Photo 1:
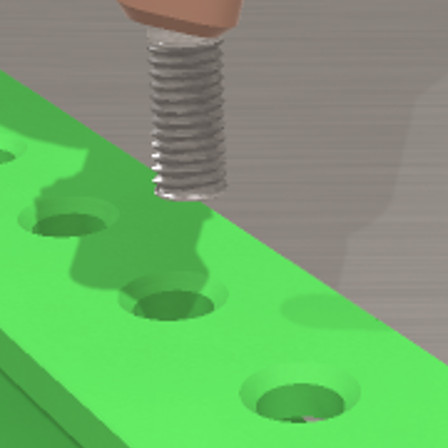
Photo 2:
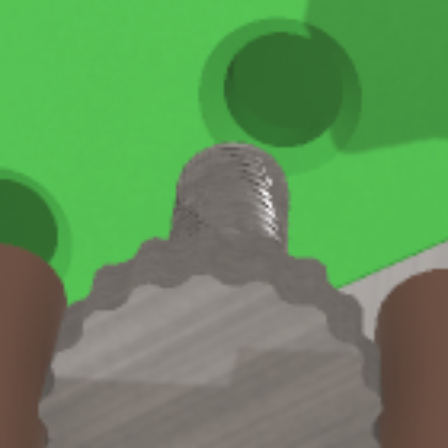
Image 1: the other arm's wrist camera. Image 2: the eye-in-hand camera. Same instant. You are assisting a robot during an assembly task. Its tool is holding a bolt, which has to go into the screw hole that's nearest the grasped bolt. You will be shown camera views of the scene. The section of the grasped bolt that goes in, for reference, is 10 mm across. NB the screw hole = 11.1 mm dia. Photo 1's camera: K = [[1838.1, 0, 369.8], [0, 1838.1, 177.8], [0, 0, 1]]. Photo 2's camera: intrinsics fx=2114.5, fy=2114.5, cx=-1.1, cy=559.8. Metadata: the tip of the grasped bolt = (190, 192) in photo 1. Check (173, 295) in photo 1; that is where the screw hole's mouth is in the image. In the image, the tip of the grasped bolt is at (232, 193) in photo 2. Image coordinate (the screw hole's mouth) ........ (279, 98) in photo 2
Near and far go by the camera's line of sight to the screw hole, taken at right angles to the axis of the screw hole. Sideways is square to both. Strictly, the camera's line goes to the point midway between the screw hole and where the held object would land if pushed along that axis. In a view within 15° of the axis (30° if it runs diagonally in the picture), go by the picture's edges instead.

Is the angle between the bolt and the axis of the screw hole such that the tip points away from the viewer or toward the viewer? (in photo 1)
Toward
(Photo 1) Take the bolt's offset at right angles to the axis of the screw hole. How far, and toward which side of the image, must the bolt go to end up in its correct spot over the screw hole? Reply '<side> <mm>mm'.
left 2.9mm
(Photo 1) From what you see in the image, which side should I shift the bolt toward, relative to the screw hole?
The left
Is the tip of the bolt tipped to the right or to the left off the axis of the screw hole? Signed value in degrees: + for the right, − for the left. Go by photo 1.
0.0
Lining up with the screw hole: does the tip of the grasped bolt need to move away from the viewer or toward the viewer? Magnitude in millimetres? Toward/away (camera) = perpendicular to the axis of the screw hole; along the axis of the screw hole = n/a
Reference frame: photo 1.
1.4 mm away
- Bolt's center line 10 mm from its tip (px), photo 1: (188, 118)
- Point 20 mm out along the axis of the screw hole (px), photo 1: (167, 159)
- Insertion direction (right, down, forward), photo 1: [0.00, 0.92, 0.39]
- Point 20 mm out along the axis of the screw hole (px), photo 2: (239, 181)
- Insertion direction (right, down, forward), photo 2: [0.28, -0.53, 0.80]
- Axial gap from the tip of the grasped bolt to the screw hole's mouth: 15.7 mm
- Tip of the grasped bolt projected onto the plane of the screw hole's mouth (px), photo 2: (264, 127)
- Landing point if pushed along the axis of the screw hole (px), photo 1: (194, 298)
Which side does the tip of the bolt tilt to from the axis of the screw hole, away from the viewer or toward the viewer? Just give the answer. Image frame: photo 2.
Away
